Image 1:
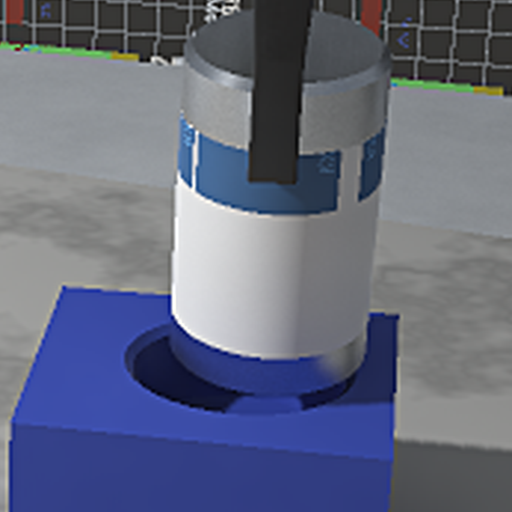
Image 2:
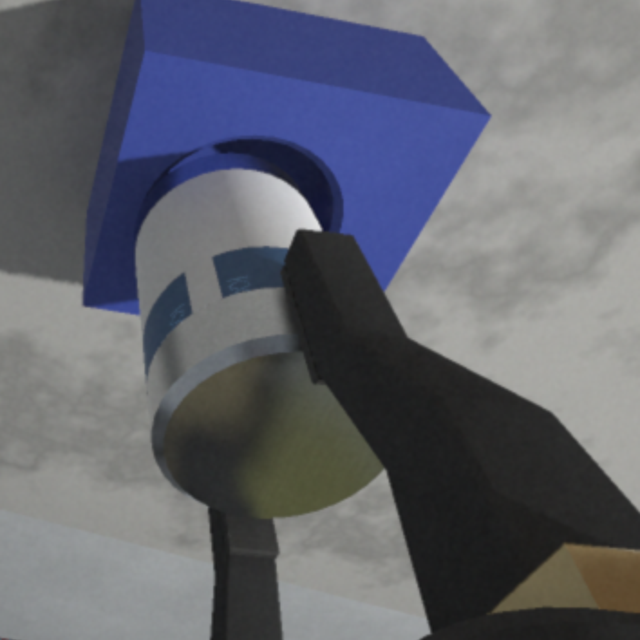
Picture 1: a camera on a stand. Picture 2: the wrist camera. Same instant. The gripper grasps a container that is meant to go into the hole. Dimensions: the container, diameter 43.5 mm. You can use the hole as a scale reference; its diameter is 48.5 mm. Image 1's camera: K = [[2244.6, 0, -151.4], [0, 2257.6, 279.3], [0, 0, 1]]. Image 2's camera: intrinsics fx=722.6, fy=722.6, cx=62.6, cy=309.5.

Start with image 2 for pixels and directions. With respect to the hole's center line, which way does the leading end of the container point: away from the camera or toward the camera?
away
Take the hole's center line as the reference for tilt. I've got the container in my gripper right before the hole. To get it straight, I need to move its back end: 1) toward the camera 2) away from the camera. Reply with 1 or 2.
2
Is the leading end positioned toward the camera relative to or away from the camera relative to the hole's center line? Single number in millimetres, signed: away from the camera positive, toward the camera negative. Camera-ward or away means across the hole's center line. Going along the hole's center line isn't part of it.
-3
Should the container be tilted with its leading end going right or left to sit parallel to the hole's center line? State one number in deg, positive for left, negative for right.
-3
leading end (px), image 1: (266, 351)
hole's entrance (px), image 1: (239, 363)
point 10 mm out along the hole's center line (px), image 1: (242, 323)
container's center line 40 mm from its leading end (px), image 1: (277, 193)
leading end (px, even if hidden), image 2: (219, 230)
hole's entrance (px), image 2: (238, 226)
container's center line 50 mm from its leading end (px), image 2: (253, 351)
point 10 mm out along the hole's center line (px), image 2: (243, 249)
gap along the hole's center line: 4 mm
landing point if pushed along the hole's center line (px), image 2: (217, 221)
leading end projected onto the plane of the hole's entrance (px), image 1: (265, 366)
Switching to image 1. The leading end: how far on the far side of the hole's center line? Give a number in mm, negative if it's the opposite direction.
-1
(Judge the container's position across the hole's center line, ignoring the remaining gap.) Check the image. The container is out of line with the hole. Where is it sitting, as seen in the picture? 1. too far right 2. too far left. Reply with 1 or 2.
1
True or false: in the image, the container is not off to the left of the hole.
True
